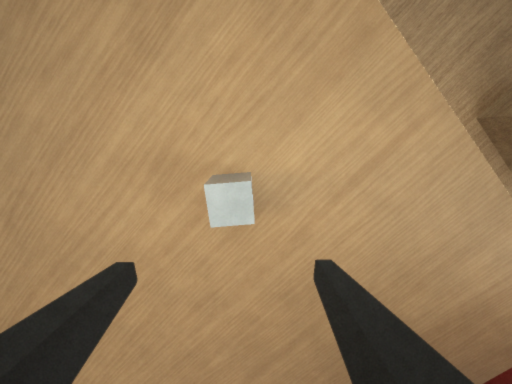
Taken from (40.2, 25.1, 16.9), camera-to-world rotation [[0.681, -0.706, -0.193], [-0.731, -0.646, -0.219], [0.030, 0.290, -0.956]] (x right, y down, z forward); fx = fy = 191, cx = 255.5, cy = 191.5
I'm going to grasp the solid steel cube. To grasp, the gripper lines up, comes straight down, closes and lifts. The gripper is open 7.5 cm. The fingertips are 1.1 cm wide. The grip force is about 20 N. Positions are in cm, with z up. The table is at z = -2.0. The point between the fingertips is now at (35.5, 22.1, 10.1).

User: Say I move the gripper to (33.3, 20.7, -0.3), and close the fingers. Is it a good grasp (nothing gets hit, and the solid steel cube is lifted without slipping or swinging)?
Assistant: Yes
